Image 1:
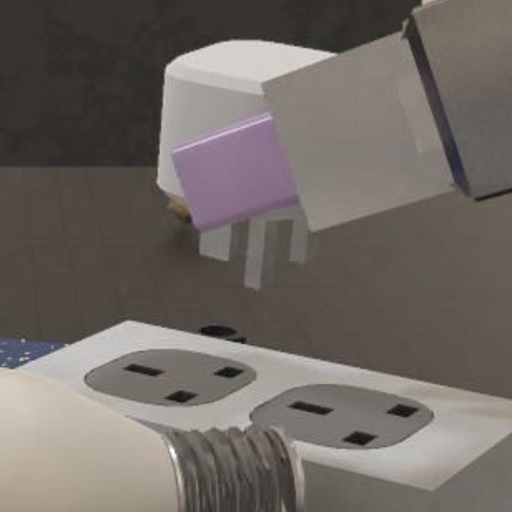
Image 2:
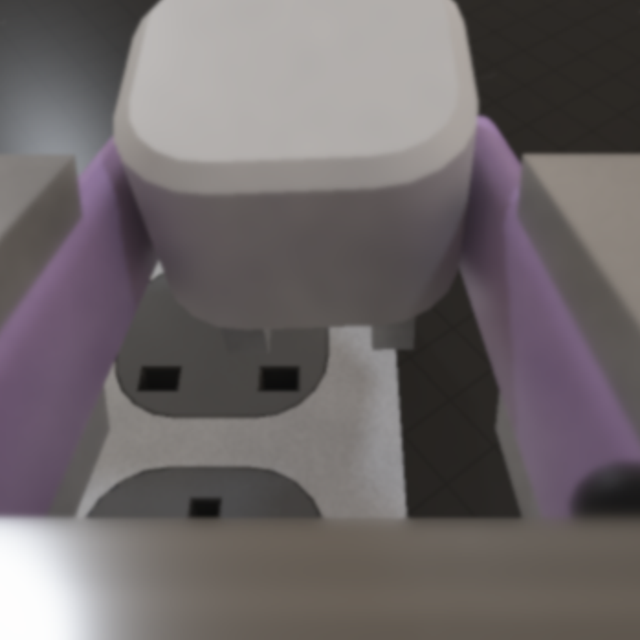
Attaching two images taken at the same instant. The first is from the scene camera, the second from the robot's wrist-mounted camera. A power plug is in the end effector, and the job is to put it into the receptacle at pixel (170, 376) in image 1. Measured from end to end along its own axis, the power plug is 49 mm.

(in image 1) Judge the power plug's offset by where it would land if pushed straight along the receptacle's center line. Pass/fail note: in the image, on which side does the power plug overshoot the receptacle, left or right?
Right
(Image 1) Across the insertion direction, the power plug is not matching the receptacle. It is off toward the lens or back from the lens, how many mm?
Back from the lens, 12.4 mm.
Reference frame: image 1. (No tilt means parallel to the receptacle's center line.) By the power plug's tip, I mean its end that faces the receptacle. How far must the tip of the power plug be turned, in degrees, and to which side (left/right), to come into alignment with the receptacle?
2 degrees, right
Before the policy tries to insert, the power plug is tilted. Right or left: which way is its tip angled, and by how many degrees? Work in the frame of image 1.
Left, 2 degrees
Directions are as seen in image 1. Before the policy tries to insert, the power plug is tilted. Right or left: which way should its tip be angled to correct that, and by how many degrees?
Right, 2 degrees
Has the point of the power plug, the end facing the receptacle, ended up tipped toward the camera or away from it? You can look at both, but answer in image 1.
Away from it
